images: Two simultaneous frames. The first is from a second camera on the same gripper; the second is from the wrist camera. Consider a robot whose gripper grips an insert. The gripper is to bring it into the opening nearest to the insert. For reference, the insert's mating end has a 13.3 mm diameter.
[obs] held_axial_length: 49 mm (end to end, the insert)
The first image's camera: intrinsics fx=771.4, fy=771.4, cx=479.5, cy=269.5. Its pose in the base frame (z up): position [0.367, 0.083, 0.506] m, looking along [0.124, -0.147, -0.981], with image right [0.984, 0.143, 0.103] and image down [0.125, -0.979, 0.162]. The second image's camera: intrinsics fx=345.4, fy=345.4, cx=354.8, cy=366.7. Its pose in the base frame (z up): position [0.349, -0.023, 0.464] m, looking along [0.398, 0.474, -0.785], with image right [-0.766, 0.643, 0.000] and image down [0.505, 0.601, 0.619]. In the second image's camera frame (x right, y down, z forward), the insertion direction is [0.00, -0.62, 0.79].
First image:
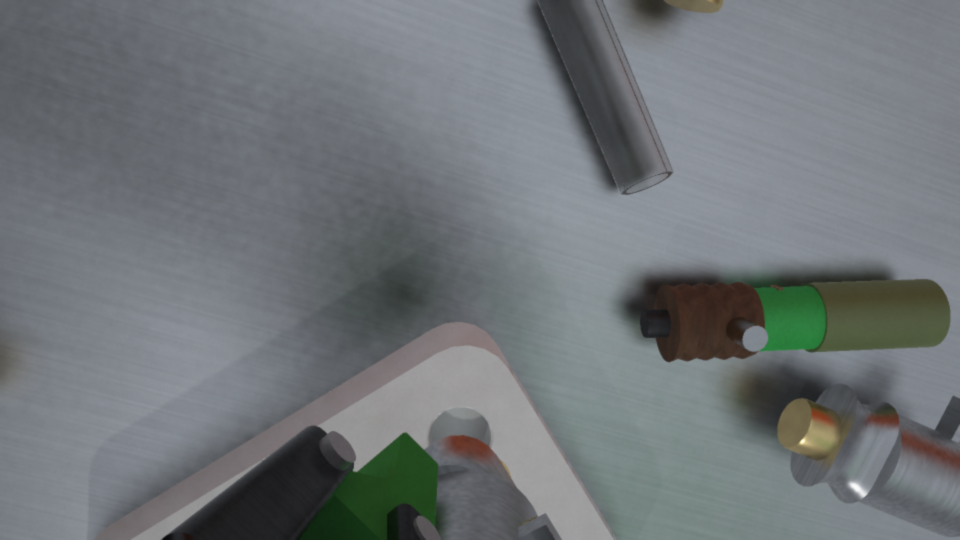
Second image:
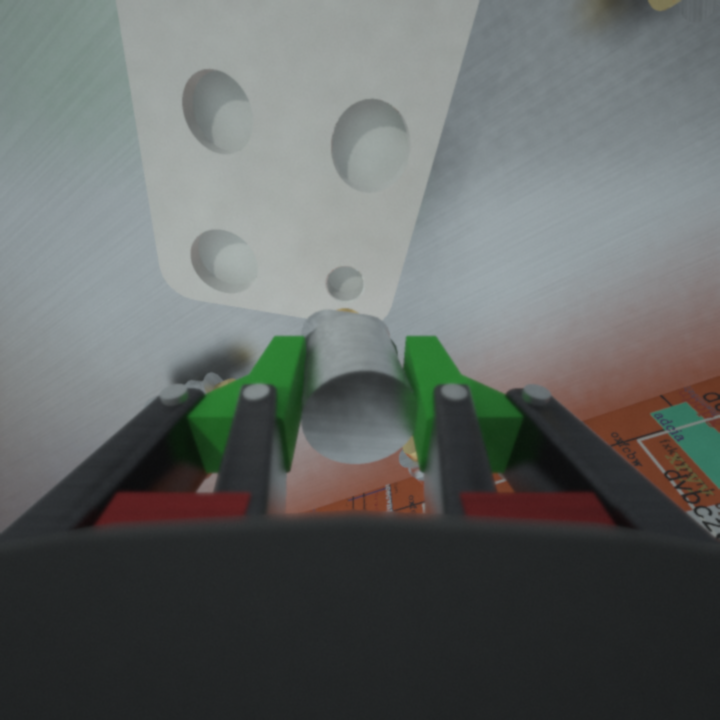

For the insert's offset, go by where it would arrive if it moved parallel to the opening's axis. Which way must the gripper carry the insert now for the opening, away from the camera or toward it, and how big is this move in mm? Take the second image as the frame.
Toward the camera, 2.2 mm.

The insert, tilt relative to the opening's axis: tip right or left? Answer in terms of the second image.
Left

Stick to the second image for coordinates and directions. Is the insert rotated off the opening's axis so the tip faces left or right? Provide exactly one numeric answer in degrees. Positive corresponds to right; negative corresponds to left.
-5

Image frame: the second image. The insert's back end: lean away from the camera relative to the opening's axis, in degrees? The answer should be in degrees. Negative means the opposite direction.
-8
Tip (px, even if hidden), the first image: [478, 482]
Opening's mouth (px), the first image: [460, 438]
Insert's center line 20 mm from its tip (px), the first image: [469, 535]
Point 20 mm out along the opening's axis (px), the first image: [467, 475]
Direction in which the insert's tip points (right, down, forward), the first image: [0.07, -0.18, 0.98]
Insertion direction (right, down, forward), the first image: [-0.10, -0.16, 0.98]
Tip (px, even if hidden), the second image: [344, 326]
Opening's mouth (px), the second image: [345, 284]
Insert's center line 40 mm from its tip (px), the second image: [356, 395]
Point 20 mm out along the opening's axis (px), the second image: [343, 310]
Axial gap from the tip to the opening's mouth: 27.0 mm
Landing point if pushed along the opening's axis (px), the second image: [346, 290]
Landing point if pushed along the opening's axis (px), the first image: [466, 430]
